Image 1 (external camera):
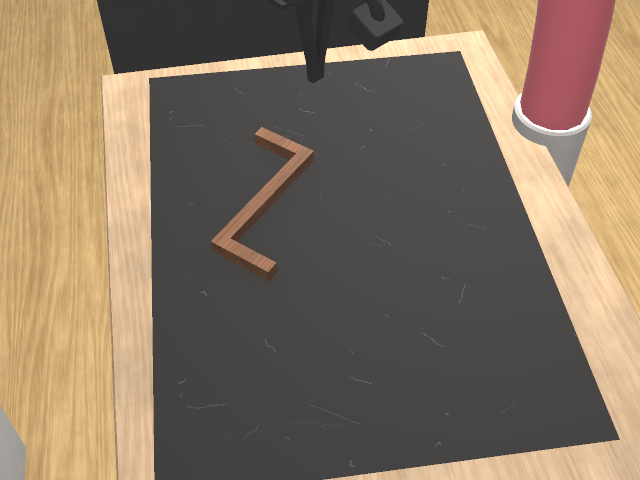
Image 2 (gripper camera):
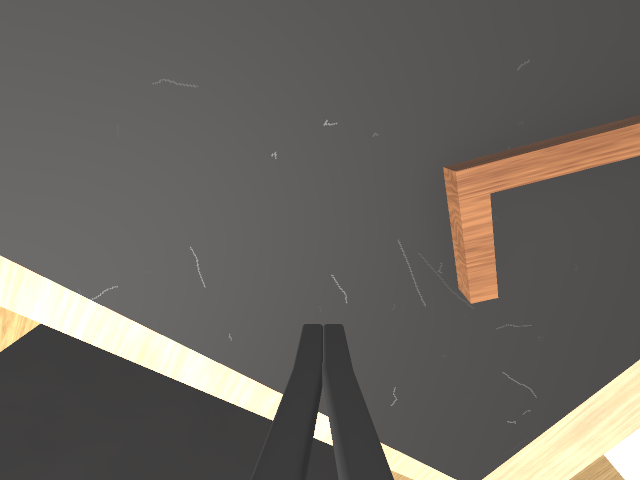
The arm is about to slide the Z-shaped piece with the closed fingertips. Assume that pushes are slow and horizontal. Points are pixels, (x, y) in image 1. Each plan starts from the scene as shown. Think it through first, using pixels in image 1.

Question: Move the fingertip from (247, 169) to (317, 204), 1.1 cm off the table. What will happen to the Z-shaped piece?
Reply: Center of mass: (265, 198)
Looking along the push, its line passes 2.2 cm left of the center of mass.
Pushing on the left turns it clockwise.
Answer: It slides, and turns clockwise by about 35° (seen from above).

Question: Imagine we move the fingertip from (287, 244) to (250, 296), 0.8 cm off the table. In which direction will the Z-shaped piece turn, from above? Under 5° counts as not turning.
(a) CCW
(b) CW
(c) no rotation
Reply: Center of mass: (265, 198)
Looking along the push, its line passes 5.2 cm left of the center of mass.
Pushing on the left turns it clockwise.
Answer: b

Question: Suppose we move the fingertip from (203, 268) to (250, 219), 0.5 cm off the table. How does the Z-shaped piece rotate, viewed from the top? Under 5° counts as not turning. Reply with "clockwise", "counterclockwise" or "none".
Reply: Center of mass: (265, 198)
Looking along the push, its line passes 0.2 cm right of the center of mass.
That leaves almost no lever to turn it.
Answer: none

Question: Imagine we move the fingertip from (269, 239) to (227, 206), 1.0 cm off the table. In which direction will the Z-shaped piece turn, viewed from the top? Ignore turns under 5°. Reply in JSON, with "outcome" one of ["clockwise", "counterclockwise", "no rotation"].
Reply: Center of mass: (265, 198)
Looking along the push, its line passes 3.7 cm left of the center of mass.
Pushing on the left turns it clockwise.
Answer: {"outcome": "clockwise"}

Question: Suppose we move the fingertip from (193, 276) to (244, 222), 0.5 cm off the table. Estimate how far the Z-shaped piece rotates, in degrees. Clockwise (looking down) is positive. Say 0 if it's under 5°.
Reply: Center of mass: (265, 198)
The line of the push goes through the center of mass.
That leaves almost no lever to turn it.
Answer: 0
